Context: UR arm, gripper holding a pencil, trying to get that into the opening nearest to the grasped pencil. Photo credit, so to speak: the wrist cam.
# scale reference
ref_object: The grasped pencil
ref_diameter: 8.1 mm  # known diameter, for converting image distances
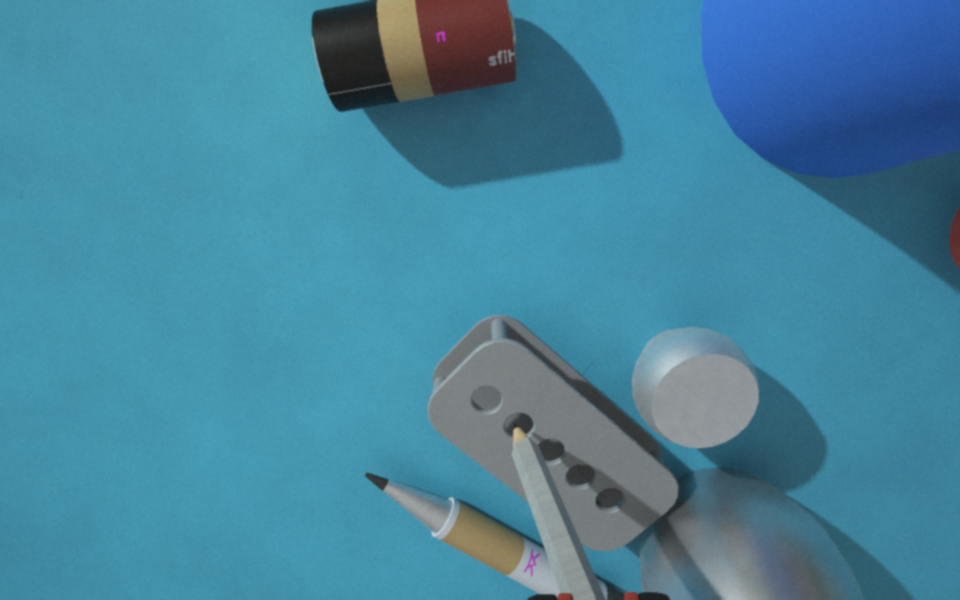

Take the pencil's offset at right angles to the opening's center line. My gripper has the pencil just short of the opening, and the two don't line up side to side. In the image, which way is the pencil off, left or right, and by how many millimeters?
Left, 1.2 mm
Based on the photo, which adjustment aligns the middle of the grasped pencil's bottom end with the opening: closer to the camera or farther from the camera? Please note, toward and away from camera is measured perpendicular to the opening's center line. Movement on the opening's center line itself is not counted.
farther
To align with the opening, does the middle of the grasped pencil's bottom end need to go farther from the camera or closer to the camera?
farther
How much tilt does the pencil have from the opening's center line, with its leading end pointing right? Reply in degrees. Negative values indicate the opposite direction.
-8
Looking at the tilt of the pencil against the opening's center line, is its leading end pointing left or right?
left
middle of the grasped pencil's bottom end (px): (515, 425)
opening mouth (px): (519, 426)
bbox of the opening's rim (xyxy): [504, 413, 534, 439]
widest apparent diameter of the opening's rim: 30 px
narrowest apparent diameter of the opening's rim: 26 px
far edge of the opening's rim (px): (520, 439)
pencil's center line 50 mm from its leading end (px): (559, 537)
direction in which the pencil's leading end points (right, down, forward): [-0.15, -0.31, 0.94]
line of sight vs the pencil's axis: 33 degrees
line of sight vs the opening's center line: 32 degrees
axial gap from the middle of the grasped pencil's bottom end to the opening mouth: 0.41 cm
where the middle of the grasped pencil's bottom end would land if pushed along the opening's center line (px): (514, 418)
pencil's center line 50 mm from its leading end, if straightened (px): (528, 541)
